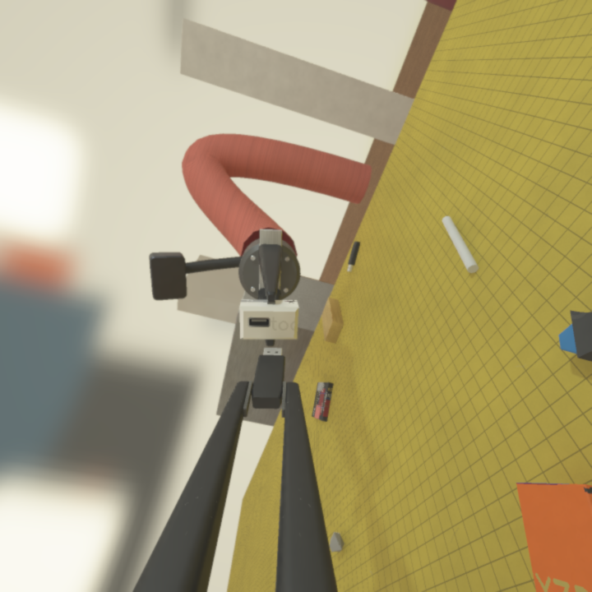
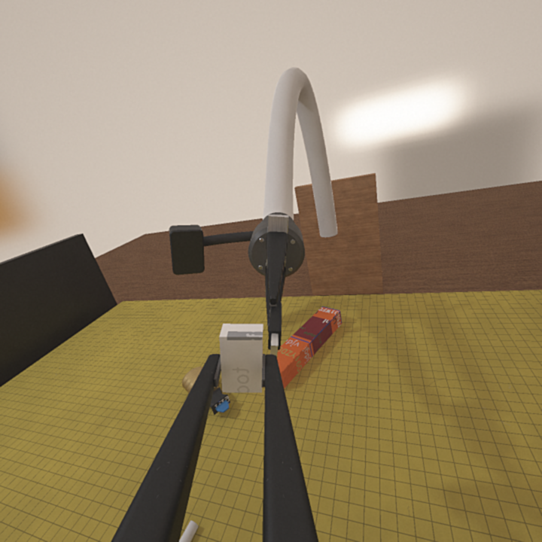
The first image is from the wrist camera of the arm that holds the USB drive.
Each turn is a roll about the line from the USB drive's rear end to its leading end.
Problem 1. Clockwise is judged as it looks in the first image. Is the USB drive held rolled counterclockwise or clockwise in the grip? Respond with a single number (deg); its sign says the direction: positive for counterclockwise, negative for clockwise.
0.0
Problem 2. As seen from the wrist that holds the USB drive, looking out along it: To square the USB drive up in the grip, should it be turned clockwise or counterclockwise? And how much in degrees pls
0.0 degrees
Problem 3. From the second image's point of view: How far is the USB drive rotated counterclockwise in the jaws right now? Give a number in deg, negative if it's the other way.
0.0
